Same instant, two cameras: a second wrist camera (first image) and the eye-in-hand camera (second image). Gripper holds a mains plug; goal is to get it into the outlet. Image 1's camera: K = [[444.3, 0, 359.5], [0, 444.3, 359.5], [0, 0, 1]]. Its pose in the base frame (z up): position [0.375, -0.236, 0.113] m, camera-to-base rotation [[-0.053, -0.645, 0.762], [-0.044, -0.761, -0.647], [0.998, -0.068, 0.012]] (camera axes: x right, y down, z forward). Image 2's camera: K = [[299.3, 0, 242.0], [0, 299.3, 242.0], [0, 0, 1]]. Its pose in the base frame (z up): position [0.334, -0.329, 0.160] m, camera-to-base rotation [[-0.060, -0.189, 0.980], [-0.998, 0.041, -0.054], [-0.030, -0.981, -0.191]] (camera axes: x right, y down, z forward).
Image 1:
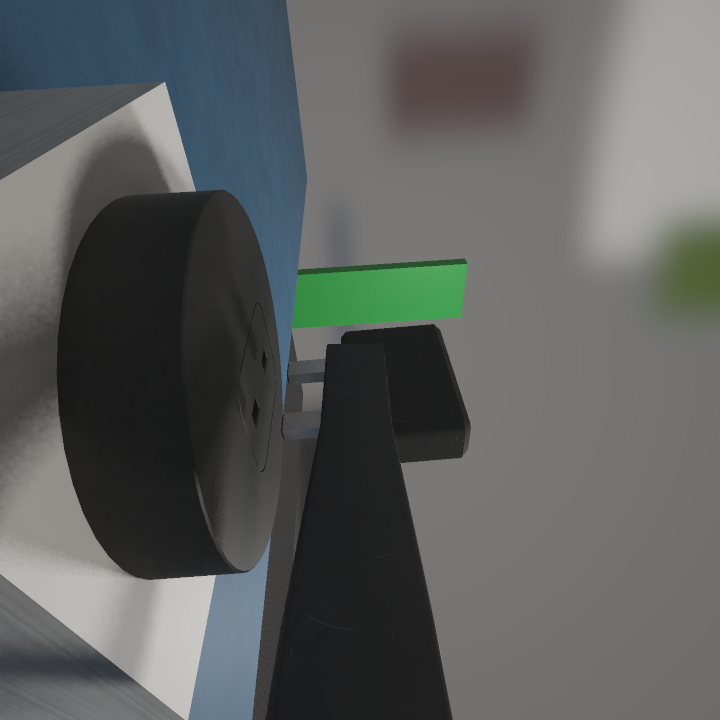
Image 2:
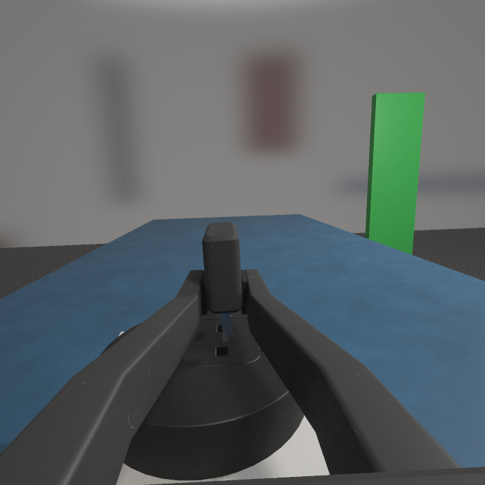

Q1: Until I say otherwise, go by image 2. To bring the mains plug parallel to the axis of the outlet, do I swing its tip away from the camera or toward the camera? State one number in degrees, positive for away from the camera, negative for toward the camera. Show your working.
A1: If it were straight, the mains plug would be seen about 63° from end-on
It's seen about 63° from end-on
Its tail end leans 63 - 63 = 0°
=> 0

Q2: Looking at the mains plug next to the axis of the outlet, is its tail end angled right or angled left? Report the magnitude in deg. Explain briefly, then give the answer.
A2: Tip at (227, 328)
30 mm back along its center line: (223, 268)
If it were straight, that would be at (224, 268)
The difference has a component of 1.4 px left
At about 2.17 px/mm, that's 1.4 / 2.17 = 0.6 mm
Its tail end leans asin(0.6 / 30) = 1° that way, so its tip points right
=> 1° left

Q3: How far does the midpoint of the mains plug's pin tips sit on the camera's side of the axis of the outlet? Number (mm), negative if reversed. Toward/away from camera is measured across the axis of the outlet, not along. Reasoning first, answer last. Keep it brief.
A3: Image 2: tip at (227, 328), outlet at (221, 338)
Image 1: tip at (285, 398), outlet at (260, 383)
Let g be the gap along the axis, d the offset away from image 2's camera, and s the offset to the right in image 2
s ≈ 2.9 mm
In image 2 it looks 4.4 mm out along the axis: 0.88 g + 0.48 d = 4.4
In image 1 it looks 4.7 mm across the axis (down is positive): -0.69 d + 0.72 s = 4.7
Solving: g = 7.1 mm, d = -3.8 mm
=> +3.8
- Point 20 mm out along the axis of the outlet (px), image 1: (328, 379)
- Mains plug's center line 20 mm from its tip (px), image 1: (353, 392)
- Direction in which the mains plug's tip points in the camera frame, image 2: [0.05, 0.98, 0.19]
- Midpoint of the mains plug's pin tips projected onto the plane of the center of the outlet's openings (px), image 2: (227, 342)
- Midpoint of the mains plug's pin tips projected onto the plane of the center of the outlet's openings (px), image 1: (261, 400)

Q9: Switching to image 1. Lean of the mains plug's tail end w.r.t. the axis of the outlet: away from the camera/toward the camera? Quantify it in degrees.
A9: 1° toward
